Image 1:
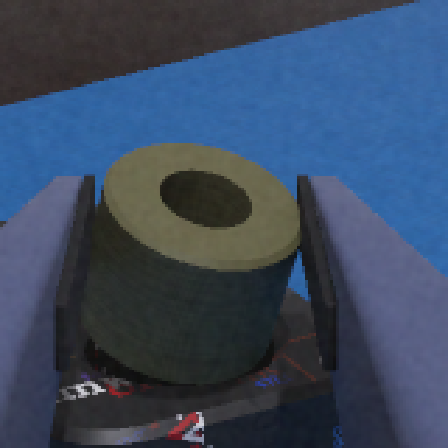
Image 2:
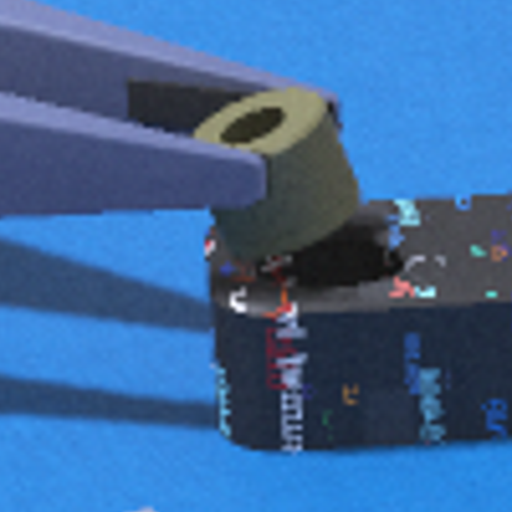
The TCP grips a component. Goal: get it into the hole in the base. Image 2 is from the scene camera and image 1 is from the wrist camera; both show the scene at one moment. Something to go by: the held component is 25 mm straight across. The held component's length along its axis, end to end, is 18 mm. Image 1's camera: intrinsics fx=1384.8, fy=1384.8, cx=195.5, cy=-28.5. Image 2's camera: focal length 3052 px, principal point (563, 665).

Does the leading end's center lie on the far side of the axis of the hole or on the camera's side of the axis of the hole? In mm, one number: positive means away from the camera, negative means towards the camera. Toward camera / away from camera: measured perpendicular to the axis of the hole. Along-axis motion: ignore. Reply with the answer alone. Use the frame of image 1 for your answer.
-6.6
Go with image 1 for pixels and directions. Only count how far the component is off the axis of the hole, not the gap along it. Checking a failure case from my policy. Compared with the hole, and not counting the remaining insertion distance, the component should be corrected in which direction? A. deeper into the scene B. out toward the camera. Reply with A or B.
A
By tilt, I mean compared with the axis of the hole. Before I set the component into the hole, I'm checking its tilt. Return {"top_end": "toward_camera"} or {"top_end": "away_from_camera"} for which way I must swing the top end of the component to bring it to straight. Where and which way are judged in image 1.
{"top_end": "away_from_camera"}
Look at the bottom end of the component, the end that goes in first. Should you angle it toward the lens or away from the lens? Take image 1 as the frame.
toward
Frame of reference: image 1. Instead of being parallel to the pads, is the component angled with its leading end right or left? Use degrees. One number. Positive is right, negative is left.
-13
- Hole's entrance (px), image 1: (179, 333)
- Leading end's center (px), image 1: (174, 313)
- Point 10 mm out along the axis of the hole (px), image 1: (179, 261)
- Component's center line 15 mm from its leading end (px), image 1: (200, 217)
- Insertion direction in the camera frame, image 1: [0.00, 0.98, 0.19]
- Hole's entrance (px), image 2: (329, 255)
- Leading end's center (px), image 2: (292, 216)
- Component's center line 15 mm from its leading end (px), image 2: (259, 140)
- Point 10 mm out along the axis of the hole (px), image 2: (326, 199)
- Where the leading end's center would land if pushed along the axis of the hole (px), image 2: (294, 249)
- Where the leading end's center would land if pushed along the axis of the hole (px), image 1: (174, 356)
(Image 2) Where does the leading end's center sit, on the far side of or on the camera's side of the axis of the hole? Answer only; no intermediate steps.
Far side
